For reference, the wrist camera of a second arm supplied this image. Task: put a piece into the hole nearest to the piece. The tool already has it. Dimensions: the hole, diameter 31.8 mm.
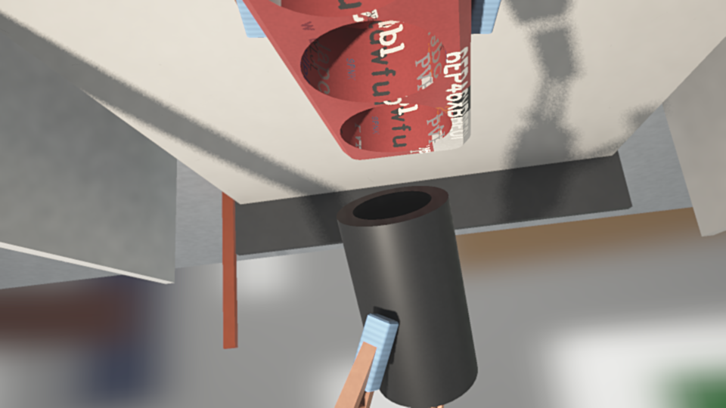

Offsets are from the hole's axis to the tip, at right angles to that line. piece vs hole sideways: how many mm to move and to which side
2.5 mm, right
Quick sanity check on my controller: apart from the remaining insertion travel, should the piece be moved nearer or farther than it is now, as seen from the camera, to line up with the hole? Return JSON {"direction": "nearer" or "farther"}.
{"direction": "nearer"}
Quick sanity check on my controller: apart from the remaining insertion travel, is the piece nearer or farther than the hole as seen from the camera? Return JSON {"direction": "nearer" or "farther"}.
{"direction": "farther"}
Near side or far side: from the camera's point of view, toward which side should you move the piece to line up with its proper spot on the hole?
Near side
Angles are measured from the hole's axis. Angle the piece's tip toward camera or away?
away
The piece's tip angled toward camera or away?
toward
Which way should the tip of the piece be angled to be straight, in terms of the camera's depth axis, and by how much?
Away from the camera, 34°
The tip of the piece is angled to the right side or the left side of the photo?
It is angled to the left side.
